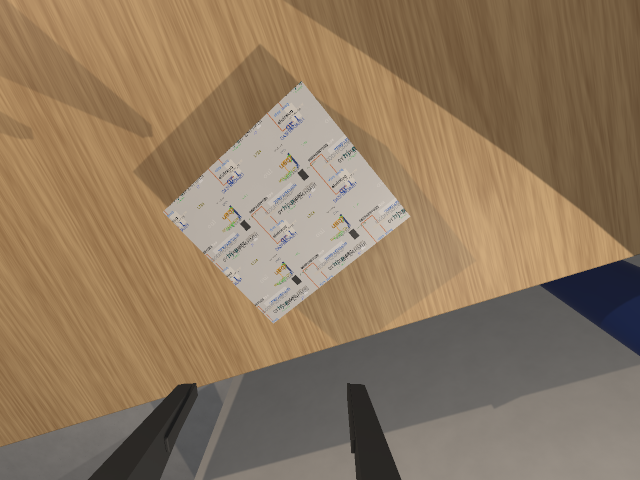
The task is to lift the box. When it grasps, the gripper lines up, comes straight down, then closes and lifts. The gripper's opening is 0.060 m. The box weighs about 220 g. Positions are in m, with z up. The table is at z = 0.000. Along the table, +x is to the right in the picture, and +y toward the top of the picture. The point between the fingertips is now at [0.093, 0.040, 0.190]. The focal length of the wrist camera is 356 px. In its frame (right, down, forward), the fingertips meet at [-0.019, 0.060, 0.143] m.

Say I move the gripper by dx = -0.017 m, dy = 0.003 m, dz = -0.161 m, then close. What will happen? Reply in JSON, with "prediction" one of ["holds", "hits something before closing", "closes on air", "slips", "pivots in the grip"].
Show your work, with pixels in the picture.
Open fingertips: [244, 253] and [316, 253]
Their height above the table: 0.029 m
Way in: a finger hits the box at [236, 267].
Answer: {"prediction": "hits something before closing"}

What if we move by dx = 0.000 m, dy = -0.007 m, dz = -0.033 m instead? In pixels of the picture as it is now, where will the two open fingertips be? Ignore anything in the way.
[221, 355] and [342, 354]

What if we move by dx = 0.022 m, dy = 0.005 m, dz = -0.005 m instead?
[254, 372] and [401, 372]
